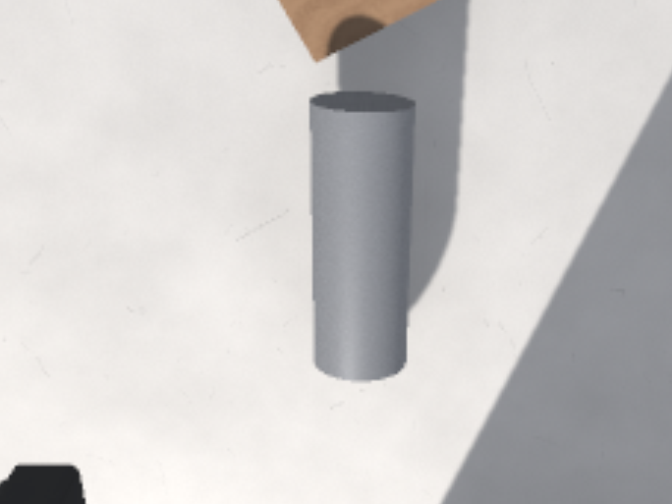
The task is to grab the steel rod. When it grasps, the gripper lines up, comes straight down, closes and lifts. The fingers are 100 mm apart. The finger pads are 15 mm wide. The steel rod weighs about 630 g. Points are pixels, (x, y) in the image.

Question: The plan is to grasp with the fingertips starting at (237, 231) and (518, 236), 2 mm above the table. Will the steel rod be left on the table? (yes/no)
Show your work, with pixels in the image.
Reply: Way in: clear.
The fingers overlap it by 31 mm from their tips.
Width at the pads: 33 mm
Once gripped, the pads press on it head-on.
Weight: about 630 g
Center of mass: (361, 240), 2 mm horizontally from the middle of where it's gripped
The pads can hold that.
Answer: no
